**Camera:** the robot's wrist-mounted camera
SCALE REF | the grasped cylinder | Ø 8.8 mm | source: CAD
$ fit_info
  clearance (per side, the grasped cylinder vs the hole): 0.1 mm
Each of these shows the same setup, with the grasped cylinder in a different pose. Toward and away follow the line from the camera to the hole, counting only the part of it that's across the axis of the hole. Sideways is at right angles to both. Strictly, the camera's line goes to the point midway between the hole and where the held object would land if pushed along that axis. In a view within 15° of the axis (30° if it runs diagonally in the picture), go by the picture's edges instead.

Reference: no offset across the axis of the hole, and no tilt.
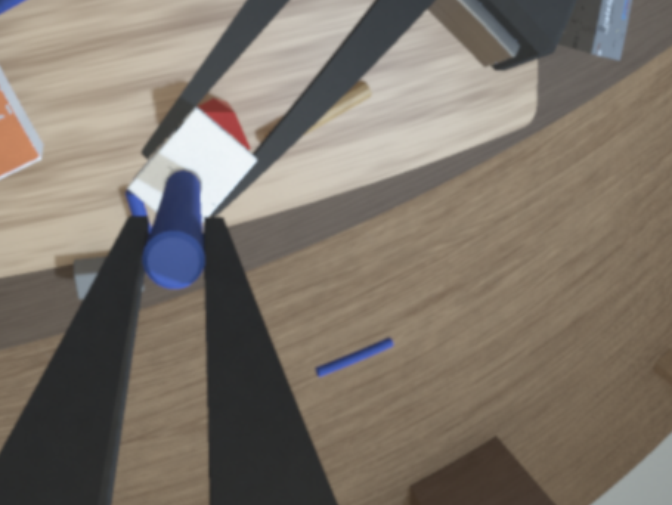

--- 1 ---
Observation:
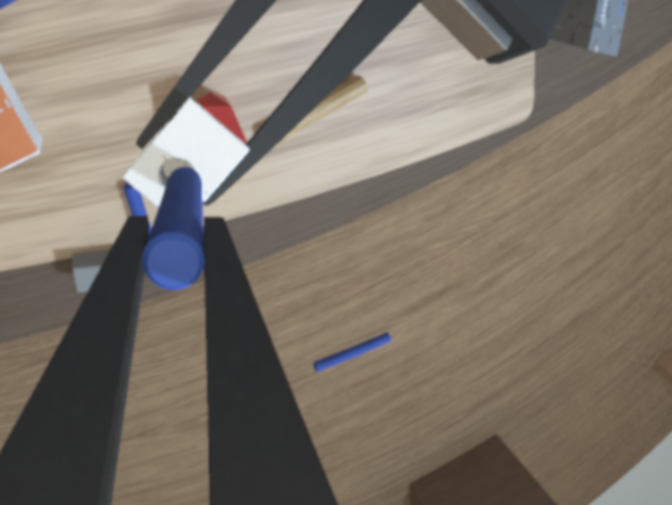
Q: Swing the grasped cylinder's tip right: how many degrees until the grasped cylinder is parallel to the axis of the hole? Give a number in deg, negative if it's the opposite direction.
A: 0
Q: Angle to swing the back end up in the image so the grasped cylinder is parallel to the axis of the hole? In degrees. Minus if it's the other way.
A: 1

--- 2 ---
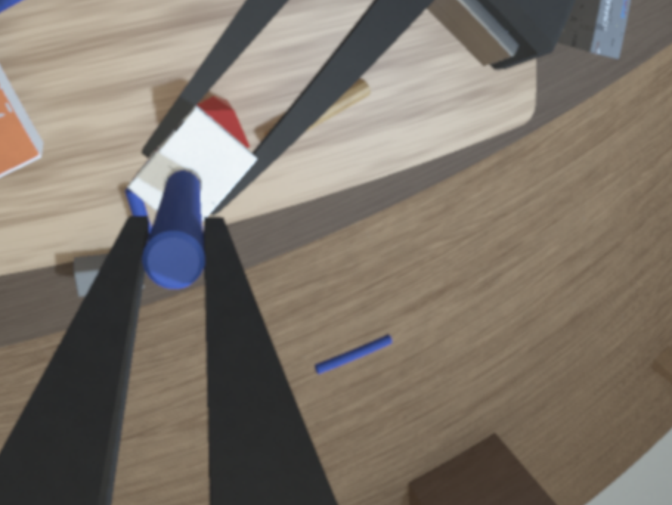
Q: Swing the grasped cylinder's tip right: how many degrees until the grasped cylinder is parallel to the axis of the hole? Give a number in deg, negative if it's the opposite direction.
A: 0
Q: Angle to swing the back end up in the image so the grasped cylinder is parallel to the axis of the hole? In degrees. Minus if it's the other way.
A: 0

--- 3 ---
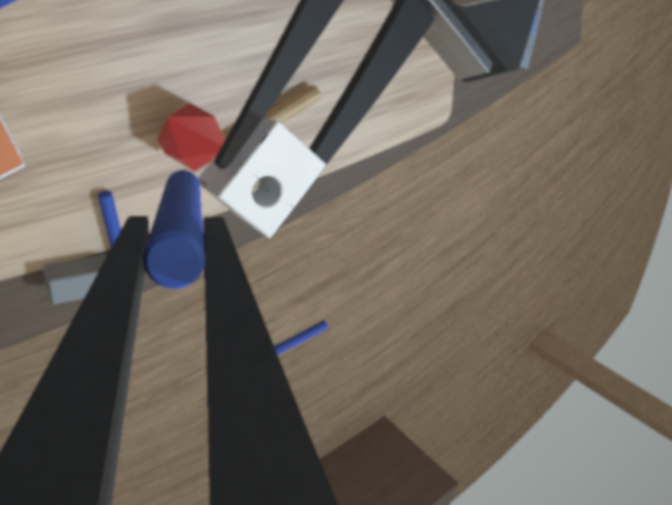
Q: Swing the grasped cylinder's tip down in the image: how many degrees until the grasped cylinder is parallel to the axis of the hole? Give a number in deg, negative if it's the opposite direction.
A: 7
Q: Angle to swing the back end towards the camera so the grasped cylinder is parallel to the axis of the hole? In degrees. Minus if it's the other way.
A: -13

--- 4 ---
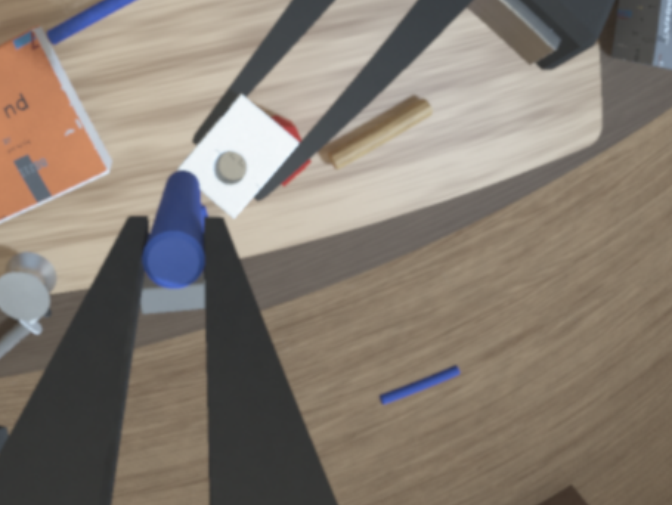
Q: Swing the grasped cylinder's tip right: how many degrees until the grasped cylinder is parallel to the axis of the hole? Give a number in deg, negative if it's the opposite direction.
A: 8
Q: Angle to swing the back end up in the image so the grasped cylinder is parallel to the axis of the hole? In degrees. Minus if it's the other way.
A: 5
